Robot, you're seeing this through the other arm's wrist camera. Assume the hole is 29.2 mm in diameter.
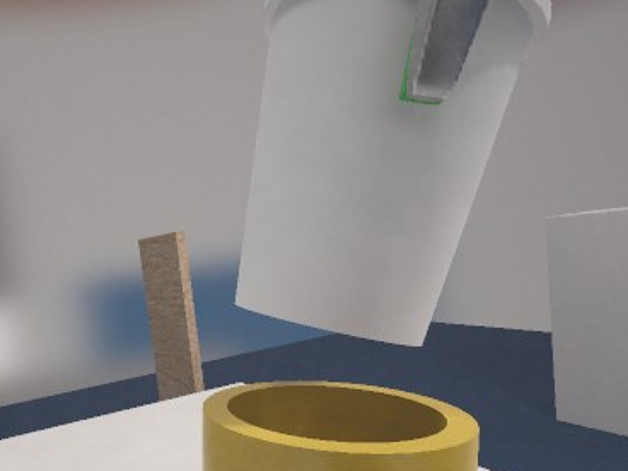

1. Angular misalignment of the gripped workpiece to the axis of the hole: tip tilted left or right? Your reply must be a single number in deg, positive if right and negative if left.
-11
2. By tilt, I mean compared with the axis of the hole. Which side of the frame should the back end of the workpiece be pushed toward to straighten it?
Left
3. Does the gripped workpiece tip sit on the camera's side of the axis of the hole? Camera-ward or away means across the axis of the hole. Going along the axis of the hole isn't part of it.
No
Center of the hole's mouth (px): [330, 408]
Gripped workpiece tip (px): [324, 322]
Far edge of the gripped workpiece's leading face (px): [324, 317]
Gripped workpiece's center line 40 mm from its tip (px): [389, 45]
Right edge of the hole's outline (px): [445, 417]
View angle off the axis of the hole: 75°
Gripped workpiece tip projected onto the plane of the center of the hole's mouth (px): [322, 401]
